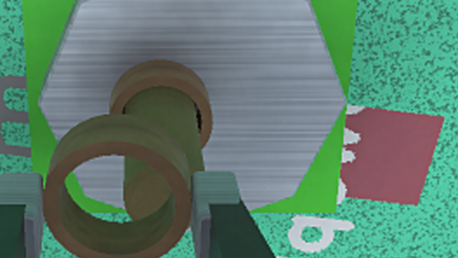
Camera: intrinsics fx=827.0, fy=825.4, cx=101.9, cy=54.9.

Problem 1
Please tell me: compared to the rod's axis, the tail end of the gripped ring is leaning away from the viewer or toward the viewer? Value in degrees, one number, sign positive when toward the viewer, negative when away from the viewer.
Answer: 0
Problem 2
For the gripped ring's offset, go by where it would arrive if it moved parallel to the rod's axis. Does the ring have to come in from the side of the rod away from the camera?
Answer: No
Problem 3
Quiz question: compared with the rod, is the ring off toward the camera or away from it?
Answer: Toward it
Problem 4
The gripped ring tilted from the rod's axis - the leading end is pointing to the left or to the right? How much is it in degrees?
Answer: right, 2 degrees
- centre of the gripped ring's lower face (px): (119, 175)
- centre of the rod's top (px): (166, 202)
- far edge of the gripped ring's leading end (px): (121, 234)
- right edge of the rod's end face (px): (201, 202)
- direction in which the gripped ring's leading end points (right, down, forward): [0.06, -0.39, 0.92]
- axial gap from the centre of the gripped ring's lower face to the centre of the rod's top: 18 mm
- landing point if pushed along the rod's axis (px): (120, 135)
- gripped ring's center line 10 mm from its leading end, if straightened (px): (118, 200)
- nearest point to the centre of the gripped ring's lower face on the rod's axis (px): (169, 247)
